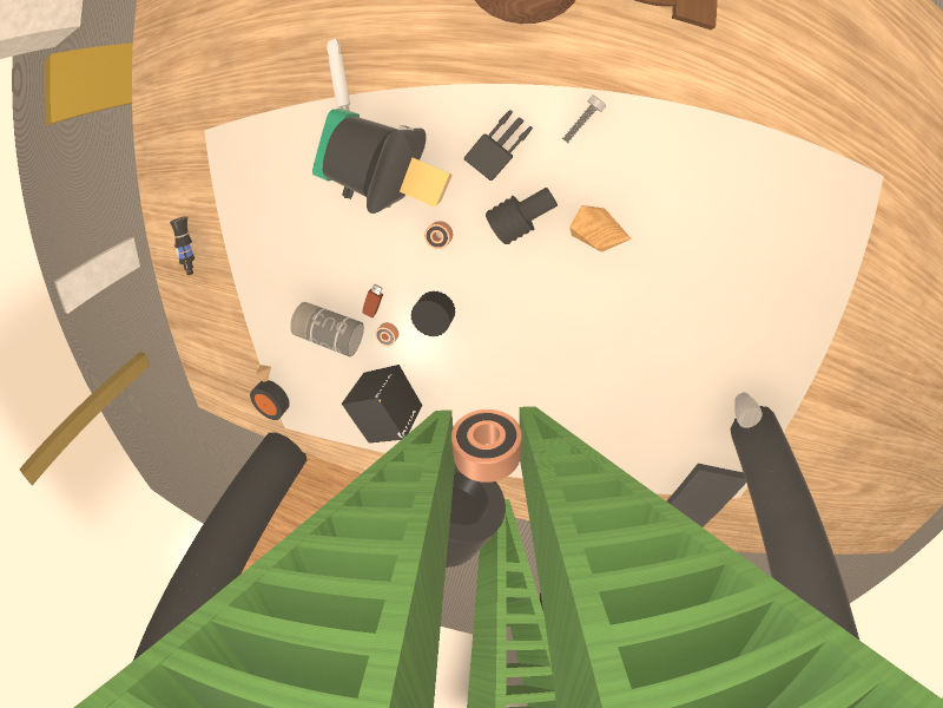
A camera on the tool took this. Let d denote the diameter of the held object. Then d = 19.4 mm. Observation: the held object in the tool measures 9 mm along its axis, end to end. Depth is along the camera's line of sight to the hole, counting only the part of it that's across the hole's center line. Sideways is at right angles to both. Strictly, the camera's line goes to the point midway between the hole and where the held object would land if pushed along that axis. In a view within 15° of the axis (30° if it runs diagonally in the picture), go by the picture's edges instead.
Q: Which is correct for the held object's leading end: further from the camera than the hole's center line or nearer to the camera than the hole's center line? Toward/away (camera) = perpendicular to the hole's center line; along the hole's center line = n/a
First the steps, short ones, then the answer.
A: Leading end at (487, 454), hole at (460, 497)
Gap along the axis ≈ 20.6 mm
Pushed straight in, it lands at (465, 489)
Its miss has a component of 9.6 px further from the camera
Scale that way ≈ 2.48 px/mm
Offset = 9.6 / 2.48 = 3.9 mm
Final answer: further

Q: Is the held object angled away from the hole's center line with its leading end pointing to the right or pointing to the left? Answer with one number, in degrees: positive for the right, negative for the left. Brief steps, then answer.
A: Leading end at (487, 454)
10 mm back along its center line: (486, 432)
If it were straight, that would be at (499, 433)
The difference has a component of 12.1 px to the left
At about 3.67 px/mm, that's 12.1 / 3.67 = 3.3 mm
Its back end leans asin(3.3 / 10) = 19° that way, so its leading end points to the right
Final answer: 19

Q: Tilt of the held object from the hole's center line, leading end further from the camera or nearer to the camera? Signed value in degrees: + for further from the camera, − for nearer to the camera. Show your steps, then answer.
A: Leading end at (487, 454)
10 mm back along its center line: (486, 432)
If it were straight, that would be at (499, 433)
The difference has a component of 4.2 px nearer to the camera
At about 2.59 px/mm, that's 4.2 / 2.59 = 1.6 mm
Its back end leans asin(1.6 / 10) = 9° that way, so its leading end points further from the camera
Final answer: 9
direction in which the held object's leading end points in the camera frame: [0.05, 0.78, 0.62]
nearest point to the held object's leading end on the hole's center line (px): (481, 462)
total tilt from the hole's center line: 22°
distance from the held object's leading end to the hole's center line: 3.9 mm
